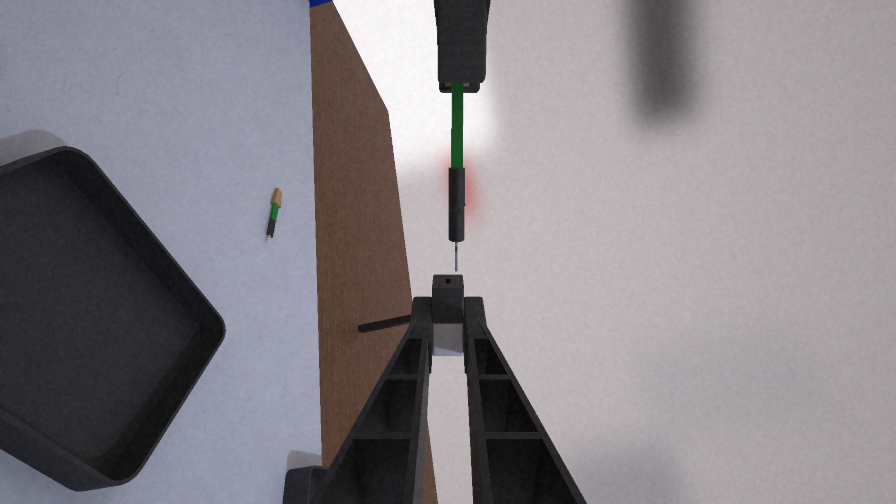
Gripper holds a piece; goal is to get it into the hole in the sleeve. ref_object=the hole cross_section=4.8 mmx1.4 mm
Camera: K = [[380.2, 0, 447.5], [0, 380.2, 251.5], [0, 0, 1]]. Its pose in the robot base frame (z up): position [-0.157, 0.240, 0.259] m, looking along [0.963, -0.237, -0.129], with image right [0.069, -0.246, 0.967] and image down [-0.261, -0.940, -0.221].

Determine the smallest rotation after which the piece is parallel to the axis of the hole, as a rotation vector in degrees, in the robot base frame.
[0, 0, 0]
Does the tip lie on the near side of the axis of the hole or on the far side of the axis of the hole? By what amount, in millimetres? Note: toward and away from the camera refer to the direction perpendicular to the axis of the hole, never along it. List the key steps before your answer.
Tip at [456, 269], hole at [448, 280]
Gap along the axis ≈ 1.5 mm
Pushed straight in, it lands at [456, 273]
Its miss has a component of 7.4 px to the far side
Scale that way ≈ 0.96 px/mm
Offset = 7.4 / 0.96 = 7.7 mm
Final answer: Far side, 7.7 mm
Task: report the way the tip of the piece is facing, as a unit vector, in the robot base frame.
[0.00, -0.97, -0.25]
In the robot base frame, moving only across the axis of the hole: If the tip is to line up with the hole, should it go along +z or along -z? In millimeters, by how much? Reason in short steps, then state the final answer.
Move right ≈ -2.7 mm, along [0.06, -0.25, 0.97]
Move to the far side ≈ -7.7 mm, along [1.00, 0.01, -0.06]
z: -2.7 × 0.97 + -7.7 × -0.06 = -2.2 mm
Final answer: -z, 2.2 mm
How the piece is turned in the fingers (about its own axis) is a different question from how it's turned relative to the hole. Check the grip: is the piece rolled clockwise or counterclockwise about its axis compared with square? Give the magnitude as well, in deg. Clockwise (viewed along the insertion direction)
Hard to tell from this view: somewhere between 7° clockwise and 32° counterclockwise. A closer look or another angle would help.
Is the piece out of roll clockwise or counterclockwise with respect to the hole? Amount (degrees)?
Hard to tell from this view: somewhere between 7° clockwise and 32° counterclockwise. A closer look or another angle would help.
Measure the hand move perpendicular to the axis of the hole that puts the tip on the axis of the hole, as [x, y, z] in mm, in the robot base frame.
[-7.8, 0.6, -2.2]
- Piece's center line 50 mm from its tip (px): [457, 116]
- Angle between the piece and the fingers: 0°
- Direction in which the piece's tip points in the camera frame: [0.00, 0.97, 0.26]
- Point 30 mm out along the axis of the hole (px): [448, 188]
